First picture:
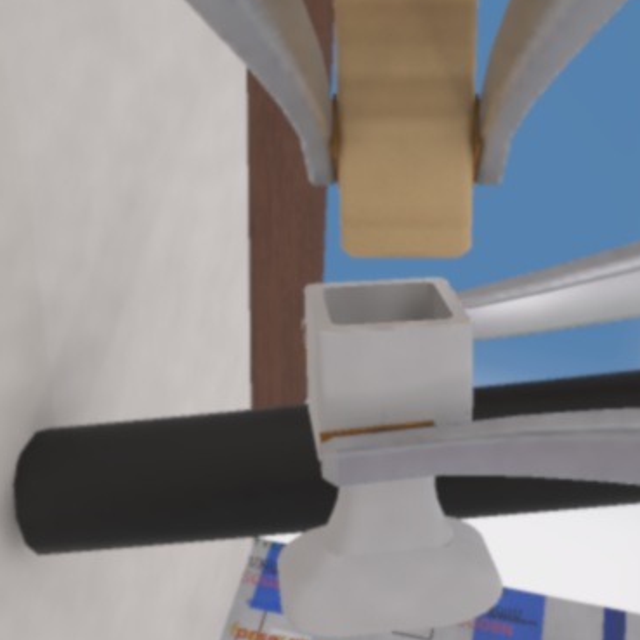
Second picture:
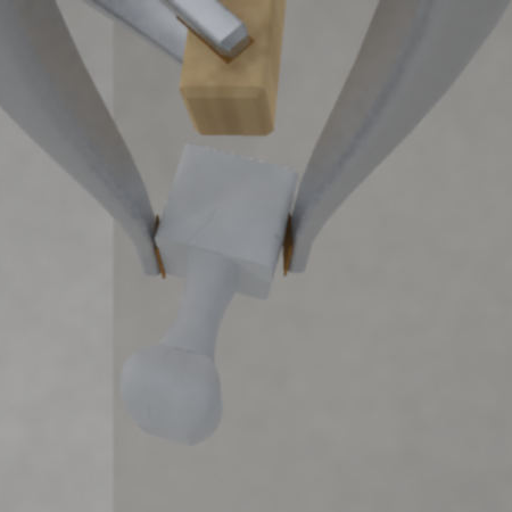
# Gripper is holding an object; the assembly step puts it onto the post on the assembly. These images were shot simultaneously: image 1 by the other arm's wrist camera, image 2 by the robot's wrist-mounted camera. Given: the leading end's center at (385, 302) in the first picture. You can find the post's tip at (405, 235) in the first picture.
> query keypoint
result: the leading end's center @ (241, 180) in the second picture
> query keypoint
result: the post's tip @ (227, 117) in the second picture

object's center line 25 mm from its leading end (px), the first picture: (386, 449)
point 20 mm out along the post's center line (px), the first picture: (405, 352)
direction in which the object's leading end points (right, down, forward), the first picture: [-0.01, -0.96, -0.28]
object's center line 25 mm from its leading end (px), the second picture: (208, 289)
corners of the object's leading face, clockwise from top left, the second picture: (184, 140), (299, 170), (290, 216), (191, 190)
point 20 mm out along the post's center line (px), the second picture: (217, 202)
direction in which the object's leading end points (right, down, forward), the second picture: [0.26, -0.93, 0.26]
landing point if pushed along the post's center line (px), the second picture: (247, 125)
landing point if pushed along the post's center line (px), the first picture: (384, 224)
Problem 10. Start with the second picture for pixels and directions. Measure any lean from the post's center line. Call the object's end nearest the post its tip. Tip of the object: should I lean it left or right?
Left.
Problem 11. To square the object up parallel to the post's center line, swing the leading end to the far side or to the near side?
far side
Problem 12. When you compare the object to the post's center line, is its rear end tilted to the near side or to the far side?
far side
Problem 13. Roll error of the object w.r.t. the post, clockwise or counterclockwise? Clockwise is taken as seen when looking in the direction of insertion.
clockwise
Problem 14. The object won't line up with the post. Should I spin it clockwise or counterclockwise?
Spin it 9° counterclockwise.
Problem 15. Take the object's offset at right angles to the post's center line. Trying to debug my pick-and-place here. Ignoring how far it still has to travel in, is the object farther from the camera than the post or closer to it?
Farther
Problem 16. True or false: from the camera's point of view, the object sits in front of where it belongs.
False
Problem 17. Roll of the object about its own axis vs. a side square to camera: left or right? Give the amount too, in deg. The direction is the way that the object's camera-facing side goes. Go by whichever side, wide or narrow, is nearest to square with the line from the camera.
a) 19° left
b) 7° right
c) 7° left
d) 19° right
c
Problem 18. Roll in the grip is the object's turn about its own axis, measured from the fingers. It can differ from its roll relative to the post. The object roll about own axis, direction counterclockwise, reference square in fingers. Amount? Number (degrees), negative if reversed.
0
